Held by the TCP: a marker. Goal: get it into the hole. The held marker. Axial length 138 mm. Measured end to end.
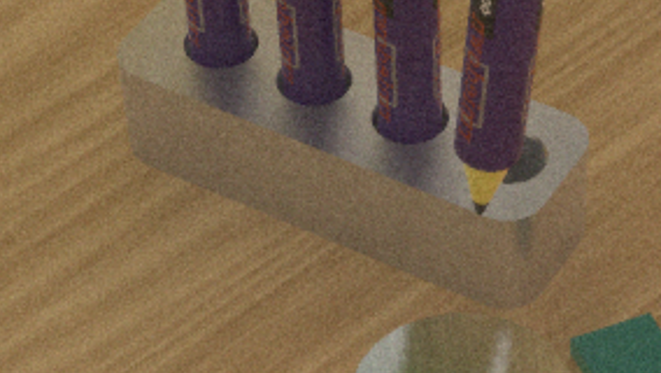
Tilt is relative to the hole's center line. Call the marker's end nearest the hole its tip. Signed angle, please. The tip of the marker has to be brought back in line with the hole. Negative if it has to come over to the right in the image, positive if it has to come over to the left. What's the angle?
-5°
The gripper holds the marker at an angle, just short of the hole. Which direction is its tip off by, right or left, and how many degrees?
Left, 5 degrees
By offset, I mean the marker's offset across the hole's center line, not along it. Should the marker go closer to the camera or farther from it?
Farther
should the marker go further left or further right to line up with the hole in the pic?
further right
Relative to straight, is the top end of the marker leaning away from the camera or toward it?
It leans 4 degrees toward the camera.
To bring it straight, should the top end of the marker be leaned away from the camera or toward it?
Lean it 4 degrees away from the camera.
